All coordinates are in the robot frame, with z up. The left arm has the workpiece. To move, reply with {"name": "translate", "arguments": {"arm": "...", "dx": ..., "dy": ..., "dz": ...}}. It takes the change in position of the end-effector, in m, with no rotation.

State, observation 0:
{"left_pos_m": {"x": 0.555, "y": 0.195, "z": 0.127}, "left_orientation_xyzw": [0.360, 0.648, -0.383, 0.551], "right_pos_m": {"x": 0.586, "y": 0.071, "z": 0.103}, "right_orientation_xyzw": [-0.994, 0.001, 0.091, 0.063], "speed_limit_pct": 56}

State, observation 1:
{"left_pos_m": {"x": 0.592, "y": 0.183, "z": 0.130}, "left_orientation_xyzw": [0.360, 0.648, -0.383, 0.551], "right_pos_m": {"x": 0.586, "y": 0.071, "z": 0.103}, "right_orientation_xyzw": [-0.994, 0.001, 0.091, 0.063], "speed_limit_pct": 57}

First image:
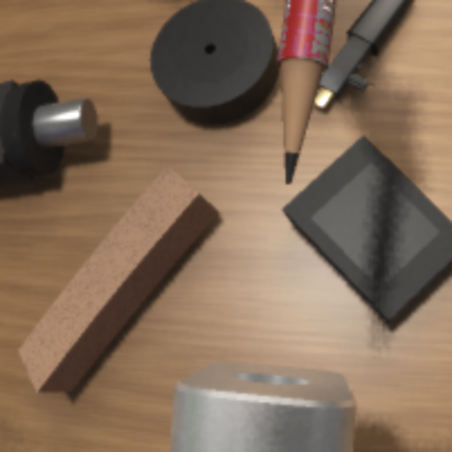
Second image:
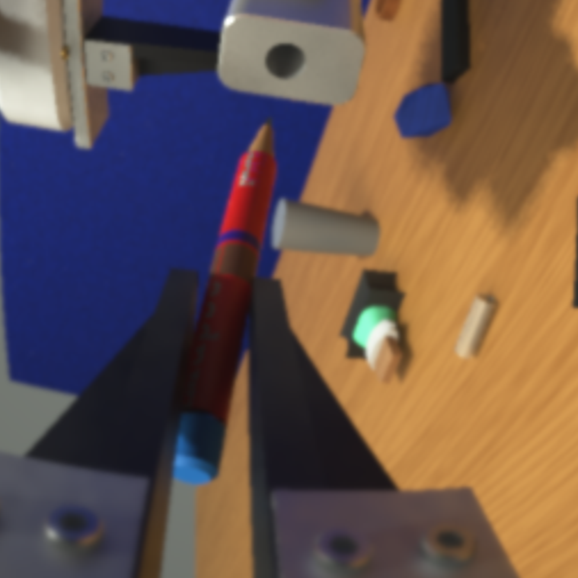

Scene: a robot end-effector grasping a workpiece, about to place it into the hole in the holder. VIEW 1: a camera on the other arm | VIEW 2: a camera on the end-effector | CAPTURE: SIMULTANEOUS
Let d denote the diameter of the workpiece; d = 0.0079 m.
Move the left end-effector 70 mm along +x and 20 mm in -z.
{"name": "translate", "arguments": {"arm": "left", "dx": 0.070, "dy": 0.000, "dz": -0.020}}
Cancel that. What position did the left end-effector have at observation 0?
{"x": 0.555, "y": 0.195, "z": 0.127}
